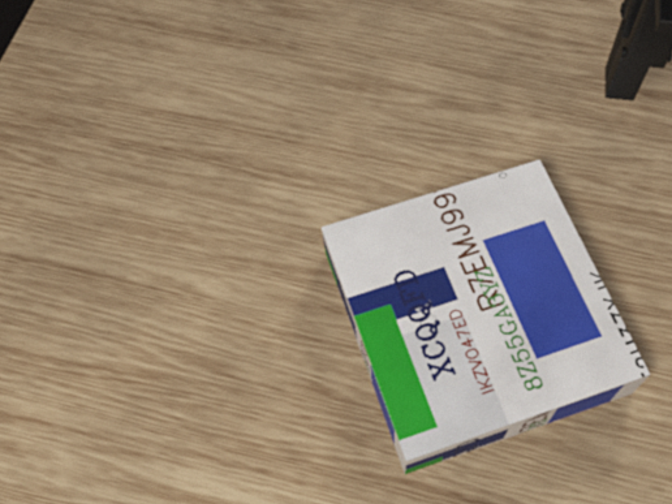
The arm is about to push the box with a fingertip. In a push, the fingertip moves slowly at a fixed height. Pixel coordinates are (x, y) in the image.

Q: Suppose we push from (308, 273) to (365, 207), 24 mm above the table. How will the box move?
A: It slides, and turns clockwise by about 20° (seen from above).
